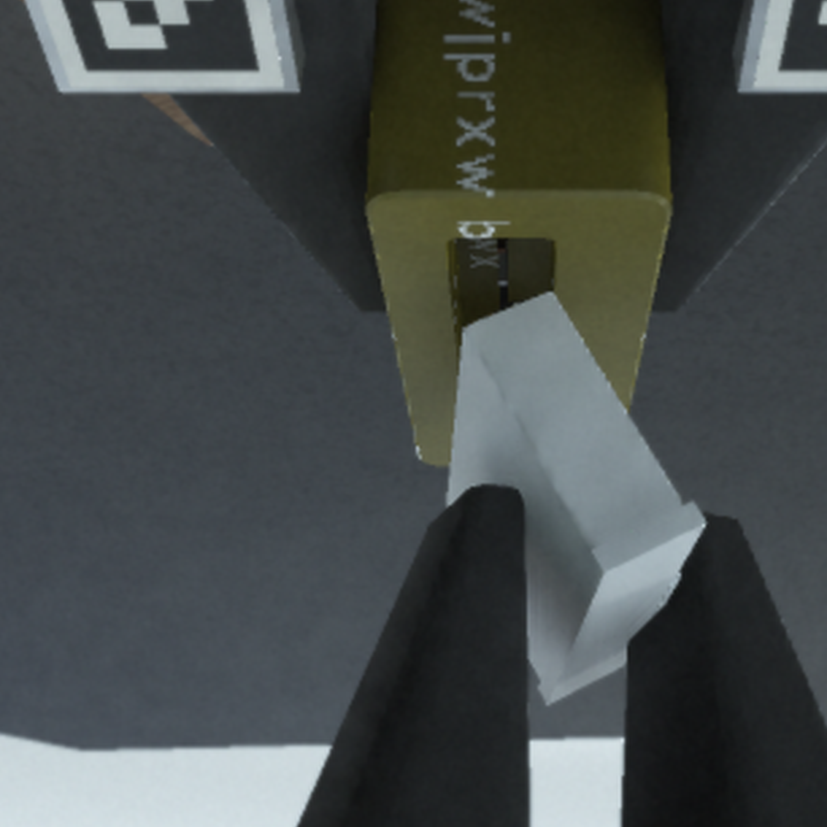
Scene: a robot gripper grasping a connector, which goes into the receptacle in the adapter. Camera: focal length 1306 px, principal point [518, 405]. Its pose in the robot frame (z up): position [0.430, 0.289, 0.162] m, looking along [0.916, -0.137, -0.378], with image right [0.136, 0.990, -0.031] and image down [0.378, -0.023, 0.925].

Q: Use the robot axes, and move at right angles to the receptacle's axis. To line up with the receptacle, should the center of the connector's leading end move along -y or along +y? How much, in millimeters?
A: +y, 1.7 mm
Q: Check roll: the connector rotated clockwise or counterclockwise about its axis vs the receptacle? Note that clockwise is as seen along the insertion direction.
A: clockwise
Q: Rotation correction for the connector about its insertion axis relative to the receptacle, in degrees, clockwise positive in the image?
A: -6
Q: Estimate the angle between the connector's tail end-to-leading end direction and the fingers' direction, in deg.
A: 29 degrees
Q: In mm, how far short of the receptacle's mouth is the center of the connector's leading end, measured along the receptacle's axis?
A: 5.2 mm
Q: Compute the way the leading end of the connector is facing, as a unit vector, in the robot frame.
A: [-0.04, -0.49, -0.87]
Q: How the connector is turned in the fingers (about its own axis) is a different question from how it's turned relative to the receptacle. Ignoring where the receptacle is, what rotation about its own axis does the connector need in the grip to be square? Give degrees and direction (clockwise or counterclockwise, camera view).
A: 17° clockwise
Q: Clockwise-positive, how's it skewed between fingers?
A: -17°
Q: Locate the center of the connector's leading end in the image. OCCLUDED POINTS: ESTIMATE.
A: [492, 410]
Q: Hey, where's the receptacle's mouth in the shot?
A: [503, 341]
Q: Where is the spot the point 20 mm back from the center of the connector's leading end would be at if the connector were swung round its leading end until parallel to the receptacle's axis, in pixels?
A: [490, 619]
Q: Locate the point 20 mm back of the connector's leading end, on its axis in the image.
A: [595, 591]
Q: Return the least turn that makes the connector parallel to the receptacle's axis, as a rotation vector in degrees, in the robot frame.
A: [28, -2, 0]
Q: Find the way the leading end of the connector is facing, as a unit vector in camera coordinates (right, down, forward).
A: [-0.47, -0.81, 0.36]
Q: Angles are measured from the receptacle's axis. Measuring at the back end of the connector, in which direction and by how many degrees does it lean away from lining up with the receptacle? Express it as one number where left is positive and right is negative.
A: -28°
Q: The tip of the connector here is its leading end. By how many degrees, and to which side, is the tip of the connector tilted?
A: 28° to the left
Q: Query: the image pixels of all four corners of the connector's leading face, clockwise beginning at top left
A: [461, 324], [553, 286], [514, 474], [445, 506]
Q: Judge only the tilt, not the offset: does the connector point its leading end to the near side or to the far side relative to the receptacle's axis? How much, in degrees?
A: far side, 3 degrees
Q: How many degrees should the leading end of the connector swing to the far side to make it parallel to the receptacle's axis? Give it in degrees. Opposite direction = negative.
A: -3
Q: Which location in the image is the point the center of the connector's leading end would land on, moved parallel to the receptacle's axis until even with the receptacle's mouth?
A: [492, 361]
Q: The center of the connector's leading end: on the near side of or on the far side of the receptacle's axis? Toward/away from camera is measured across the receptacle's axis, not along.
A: far side
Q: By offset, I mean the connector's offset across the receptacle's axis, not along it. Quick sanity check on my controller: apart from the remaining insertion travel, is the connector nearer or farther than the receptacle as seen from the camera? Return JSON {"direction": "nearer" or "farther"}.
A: {"direction": "farther"}
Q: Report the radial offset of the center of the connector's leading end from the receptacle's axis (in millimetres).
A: 4.6 mm
